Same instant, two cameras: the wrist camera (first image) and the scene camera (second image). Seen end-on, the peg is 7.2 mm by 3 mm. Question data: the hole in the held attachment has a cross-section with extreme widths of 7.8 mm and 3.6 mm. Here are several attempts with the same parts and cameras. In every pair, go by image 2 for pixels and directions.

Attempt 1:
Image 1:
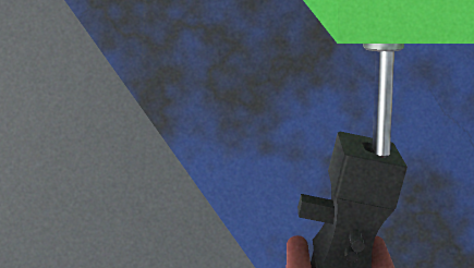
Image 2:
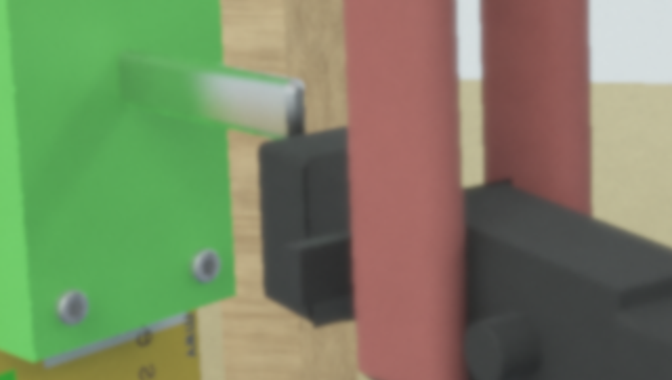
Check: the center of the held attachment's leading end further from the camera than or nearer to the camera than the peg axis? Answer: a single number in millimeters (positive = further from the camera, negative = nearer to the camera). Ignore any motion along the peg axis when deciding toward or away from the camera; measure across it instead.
3.6
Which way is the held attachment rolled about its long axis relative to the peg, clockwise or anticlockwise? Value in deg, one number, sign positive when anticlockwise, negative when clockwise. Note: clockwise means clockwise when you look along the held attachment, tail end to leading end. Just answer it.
0
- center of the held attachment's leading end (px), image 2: x=312, y=210
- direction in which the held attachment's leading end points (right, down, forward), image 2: [-0.51, -0.20, 0.83]
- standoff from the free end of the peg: 1.7 mm

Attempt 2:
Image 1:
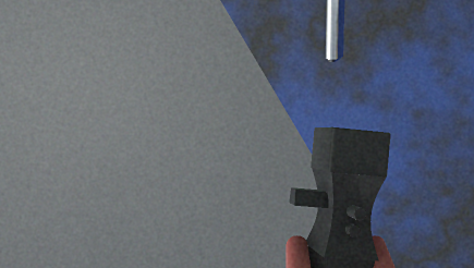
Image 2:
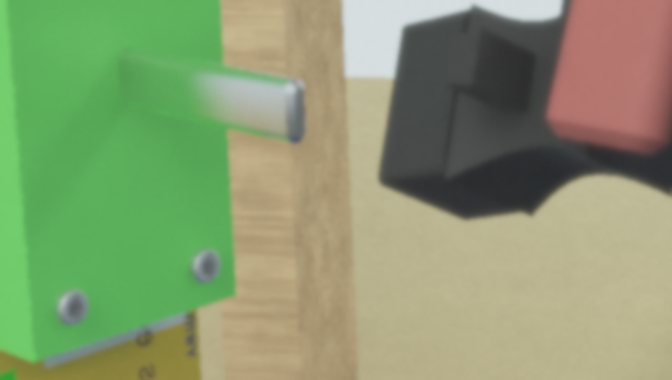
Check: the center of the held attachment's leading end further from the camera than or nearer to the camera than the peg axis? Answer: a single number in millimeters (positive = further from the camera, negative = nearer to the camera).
4.1
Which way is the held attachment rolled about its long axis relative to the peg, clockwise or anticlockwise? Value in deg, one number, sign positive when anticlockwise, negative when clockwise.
-30
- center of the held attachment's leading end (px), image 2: x=434, y=122
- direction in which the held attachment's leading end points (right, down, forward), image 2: [-0.65, 0.14, 0.75]
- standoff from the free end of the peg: 16.0 mm

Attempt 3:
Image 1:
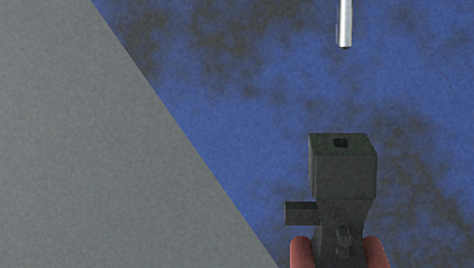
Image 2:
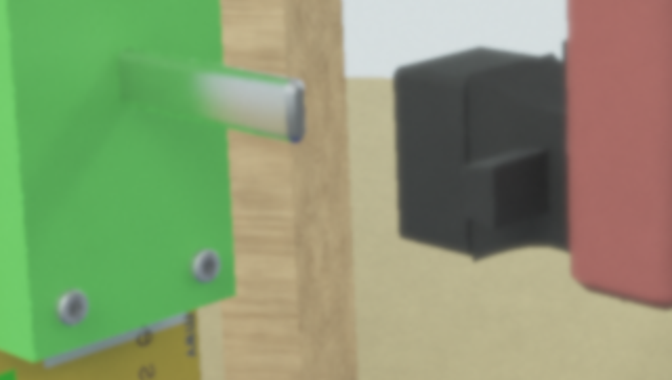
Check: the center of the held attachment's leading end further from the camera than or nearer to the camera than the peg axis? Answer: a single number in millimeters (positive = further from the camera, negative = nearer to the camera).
0.0
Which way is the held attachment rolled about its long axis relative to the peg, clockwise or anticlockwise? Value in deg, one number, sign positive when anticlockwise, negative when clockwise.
0
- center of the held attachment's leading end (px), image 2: x=440, y=141
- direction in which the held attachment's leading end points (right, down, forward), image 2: [-0.68, -0.14, 0.72]
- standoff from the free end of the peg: 21.0 mm
